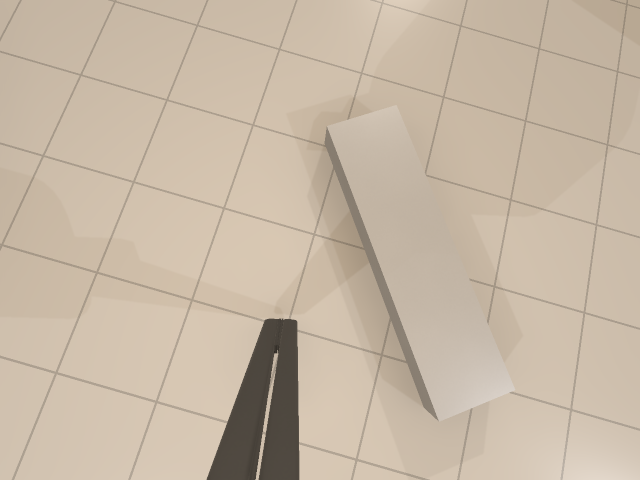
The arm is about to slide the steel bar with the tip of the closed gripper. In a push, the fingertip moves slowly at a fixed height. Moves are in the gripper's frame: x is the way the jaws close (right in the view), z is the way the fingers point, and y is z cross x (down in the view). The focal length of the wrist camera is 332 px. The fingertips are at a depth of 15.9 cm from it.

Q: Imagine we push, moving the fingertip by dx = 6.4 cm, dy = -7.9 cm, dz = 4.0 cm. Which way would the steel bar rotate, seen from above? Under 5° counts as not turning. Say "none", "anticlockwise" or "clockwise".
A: clockwise

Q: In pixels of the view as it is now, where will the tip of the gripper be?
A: (409, 155)

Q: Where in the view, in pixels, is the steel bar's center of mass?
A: (409, 253)
